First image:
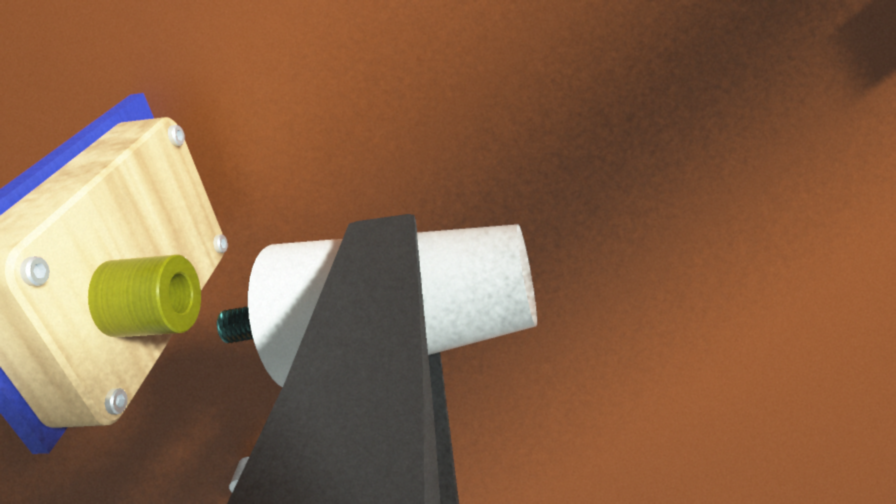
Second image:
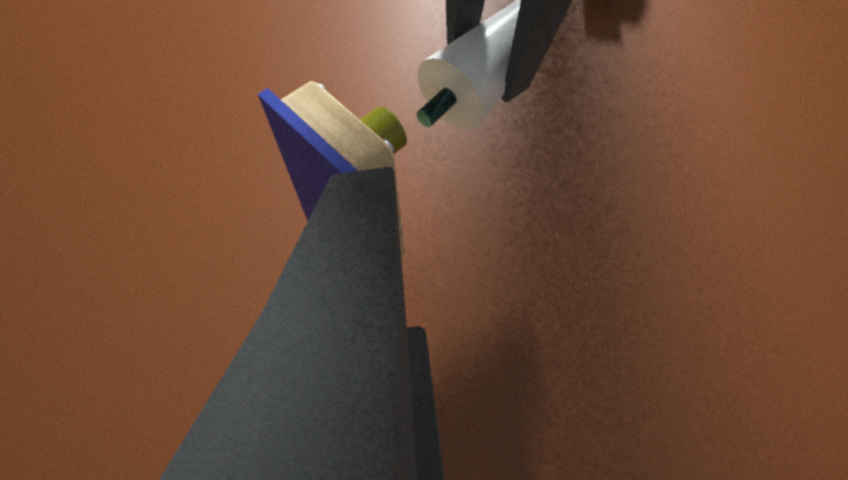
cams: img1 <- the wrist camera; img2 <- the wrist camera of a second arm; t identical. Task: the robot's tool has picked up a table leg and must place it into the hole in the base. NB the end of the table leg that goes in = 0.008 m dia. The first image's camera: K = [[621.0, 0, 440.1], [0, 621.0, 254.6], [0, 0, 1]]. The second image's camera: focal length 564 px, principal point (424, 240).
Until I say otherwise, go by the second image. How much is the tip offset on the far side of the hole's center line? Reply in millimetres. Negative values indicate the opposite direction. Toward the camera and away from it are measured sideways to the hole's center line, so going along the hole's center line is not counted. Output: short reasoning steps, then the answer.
The second image: tip at (423, 119), hole at (392, 126)
The first image: tip at (225, 326), hole at (181, 293)
Let g be the gap along the axis, d the offset away from the second image's camera, and s the offset downward in the second image
s ≈ 4.8 mm
In the second image it looks 11.4 mm out along the axis: 0.92 g - 0.39 d = 11.4
In the first image it looks 8.5 mm across the axis (down is positive): -0.94 d + 0.34 s = 8.5
Solving: g = 9.3 mm, d = -7.3 mm
So: -7.3
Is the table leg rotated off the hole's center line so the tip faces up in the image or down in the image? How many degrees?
6° down
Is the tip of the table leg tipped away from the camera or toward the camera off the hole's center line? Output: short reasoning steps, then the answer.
Tip at (423, 119)
50 mm back along its center line: (501, 47)
If it were straight, that would be at (513, 54)
The difference has a component of 5.1 px away from the camera
At about 1.5 px/mm, that's 5.1 / 1.5 = 3.4 mm
Its back end leans asin(3.4 / 50) = 4° that way, so its tip points toward the camera
So: toward
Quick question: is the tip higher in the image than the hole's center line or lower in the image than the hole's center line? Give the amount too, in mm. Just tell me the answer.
4.8 mm lower
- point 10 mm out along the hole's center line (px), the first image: (222, 290)
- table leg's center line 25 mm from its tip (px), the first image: (325, 309)
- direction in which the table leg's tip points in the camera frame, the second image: [-0.65, 0.67, -0.36]
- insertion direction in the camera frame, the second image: [-0.73, 0.60, -0.32]
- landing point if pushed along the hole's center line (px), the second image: (405, 132)
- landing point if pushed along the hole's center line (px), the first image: (188, 329)
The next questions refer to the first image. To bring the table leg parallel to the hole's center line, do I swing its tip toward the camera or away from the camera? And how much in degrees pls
4° toward
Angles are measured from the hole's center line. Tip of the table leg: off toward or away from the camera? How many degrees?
Away, 4°
